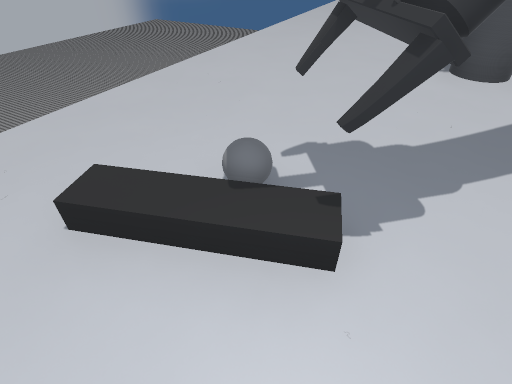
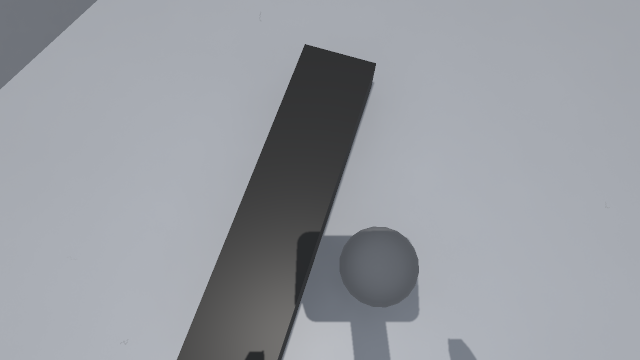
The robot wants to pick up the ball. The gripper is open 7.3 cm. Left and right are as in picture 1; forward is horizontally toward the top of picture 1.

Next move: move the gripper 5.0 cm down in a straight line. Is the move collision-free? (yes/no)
no
